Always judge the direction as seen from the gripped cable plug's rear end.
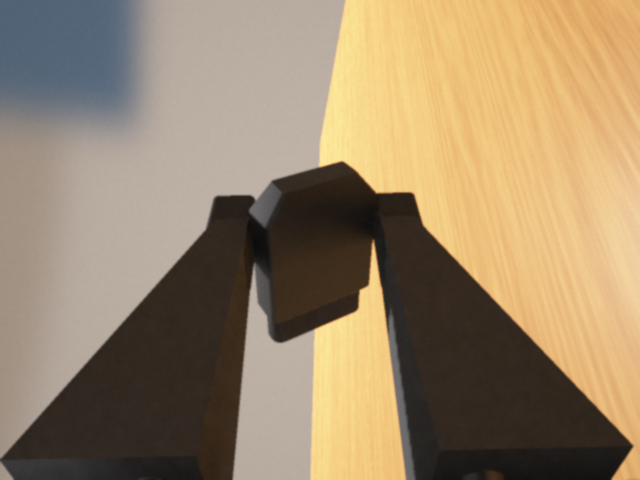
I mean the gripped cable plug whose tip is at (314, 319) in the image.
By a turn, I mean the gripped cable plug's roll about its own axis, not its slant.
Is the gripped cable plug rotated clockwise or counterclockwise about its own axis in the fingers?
Counterclockwise

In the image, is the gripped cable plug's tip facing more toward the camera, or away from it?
Away

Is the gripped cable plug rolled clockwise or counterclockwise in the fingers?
Counterclockwise
